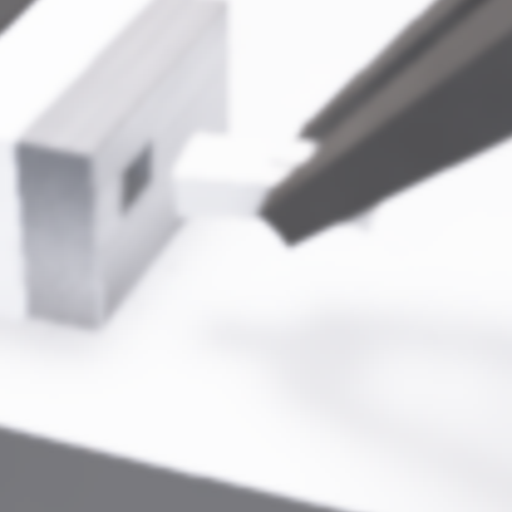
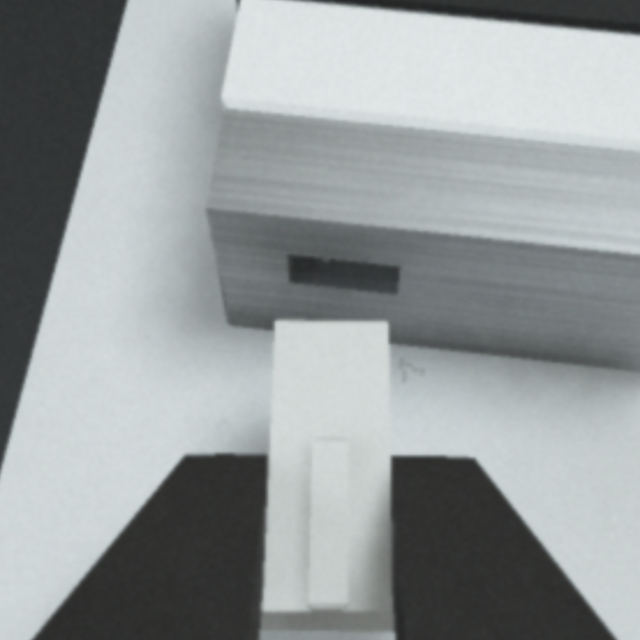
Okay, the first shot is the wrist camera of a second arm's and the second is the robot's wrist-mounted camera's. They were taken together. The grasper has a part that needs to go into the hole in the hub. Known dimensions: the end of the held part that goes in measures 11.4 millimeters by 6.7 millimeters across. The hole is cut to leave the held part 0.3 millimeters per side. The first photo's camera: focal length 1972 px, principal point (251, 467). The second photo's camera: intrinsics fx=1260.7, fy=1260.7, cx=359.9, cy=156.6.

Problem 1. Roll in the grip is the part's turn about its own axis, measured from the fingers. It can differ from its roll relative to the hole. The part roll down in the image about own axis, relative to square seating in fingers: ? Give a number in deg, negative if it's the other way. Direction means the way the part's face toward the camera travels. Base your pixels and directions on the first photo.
0
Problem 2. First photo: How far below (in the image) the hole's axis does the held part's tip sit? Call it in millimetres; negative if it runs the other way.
-1.7
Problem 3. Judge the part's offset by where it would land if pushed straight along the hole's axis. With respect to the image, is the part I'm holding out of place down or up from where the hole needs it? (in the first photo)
up
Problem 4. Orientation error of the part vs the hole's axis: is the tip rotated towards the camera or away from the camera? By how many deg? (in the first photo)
Towards, 3 degrees
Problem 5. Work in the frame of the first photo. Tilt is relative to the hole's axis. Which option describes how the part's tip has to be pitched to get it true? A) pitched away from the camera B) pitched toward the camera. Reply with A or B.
A
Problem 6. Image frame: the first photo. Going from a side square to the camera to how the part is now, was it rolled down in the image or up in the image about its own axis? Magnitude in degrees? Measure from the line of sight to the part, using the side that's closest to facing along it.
Can't tell exactly from this view: somewhere between 20 degrees down and 49 degrees down. I'd look again from closer, or from another side.
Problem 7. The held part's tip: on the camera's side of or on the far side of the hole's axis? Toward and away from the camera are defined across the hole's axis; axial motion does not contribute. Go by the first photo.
Camera's side
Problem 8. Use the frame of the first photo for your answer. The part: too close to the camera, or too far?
Too close
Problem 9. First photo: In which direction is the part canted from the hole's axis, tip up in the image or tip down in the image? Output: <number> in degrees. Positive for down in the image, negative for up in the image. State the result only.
6
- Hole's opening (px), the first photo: (137, 177)
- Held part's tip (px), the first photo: (185, 175)
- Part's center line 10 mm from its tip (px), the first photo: (252, 180)
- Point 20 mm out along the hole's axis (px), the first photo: (265, 203)
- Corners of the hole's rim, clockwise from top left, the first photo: (152, 136), (153, 180), (121, 219), (119, 175)
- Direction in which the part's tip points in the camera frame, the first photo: [-0.97, -0.11, 0.23]
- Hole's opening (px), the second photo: (343, 275)
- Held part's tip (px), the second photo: (331, 334)
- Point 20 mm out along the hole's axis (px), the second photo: (319, 456)
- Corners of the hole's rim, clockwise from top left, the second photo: (286, 254), (400, 266), (397, 295), (289, 283)
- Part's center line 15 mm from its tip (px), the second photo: (329, 475)
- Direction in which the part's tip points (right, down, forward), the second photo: [0.00, -0.83, 0.56]
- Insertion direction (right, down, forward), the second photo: [0.11, -0.86, 0.50]
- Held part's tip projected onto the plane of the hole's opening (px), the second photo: (340, 265)
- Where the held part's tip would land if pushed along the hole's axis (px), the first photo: (135, 165)
